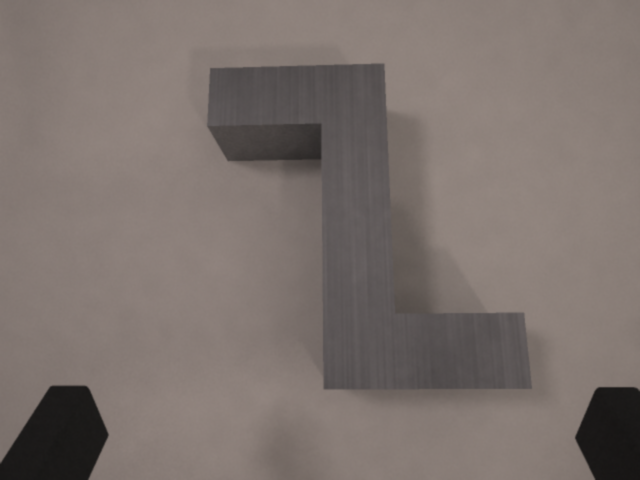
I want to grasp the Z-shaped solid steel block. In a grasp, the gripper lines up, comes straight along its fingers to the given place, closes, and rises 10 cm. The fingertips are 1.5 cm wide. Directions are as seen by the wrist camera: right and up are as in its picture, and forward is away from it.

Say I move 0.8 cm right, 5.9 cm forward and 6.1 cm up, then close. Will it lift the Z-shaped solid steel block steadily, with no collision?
Yes
